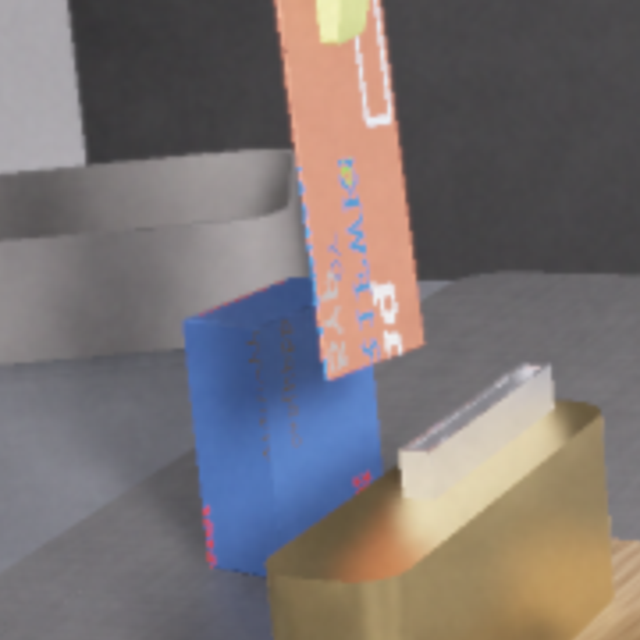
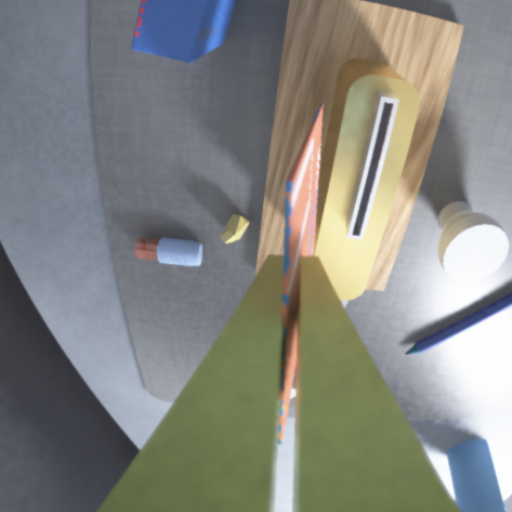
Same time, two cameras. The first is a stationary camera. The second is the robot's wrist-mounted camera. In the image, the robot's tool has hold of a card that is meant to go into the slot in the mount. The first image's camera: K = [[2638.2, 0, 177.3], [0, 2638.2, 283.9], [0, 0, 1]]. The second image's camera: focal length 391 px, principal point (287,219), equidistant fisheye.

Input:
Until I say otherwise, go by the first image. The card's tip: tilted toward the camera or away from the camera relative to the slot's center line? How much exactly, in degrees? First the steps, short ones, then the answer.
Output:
If it were straight, the card would be seen about 74° from end-on
It's seen about 85° from end-on
Its rear end leans 85 - 74 = 11° away from the camera, so its tip points toward the camera
Answer: toward, 11°

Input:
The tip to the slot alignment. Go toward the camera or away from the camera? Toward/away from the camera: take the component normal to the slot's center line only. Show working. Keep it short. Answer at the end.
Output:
The first image: tip at (377,362), slot at (478,405)
The second image: tip at (317,180), slot at (371,174)
Let g be the gap along the axis, d the offset away from the first image's camera, and s the offset to the right in the first image
s ≈ -19.5 mm
In the first image it looks 10.4 mm out along the axis: 0.96 g + 0.29 d + 0.01 s = 10.4
In the second image it looks -4.2 mm out along the axis: 0.46 g - 0.89 d + 0.07 s = -4.2
Solving: g = 8.7 mm, d = 7.7 mm
Answer: toward

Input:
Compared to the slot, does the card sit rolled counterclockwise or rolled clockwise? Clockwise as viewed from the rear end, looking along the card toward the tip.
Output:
counterclockwise

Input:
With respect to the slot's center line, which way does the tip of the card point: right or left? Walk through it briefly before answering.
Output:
Tip at (377,362)
50 mm back along its center line: (345,117)
If it were straight, that would be at (354,120)
The difference has a component of 9.7 px left
At about 5.0 px/mm, that's 9.7 / 5.0 = 1.9 mm
Its rear end leans asin(1.9 / 50) = 2° that way, so its tip points right
Answer: right

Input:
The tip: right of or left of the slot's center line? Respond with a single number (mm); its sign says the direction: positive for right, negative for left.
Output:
-19.5
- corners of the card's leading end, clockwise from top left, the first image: (327,379), (418,346), (422,345), (332,379)
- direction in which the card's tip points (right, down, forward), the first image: [0.13, 0.99, 0.05]
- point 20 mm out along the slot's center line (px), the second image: (381,200)
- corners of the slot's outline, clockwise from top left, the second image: (384,101), (393,103), (359,235), (352,234)
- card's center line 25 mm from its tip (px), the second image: (312,206)
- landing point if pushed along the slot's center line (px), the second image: (316,170)
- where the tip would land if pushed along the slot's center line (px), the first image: (380,402)

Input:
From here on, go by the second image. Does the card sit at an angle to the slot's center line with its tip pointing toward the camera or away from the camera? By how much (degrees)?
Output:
away, 10°

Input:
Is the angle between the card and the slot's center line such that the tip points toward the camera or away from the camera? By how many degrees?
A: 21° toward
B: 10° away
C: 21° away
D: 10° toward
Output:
B
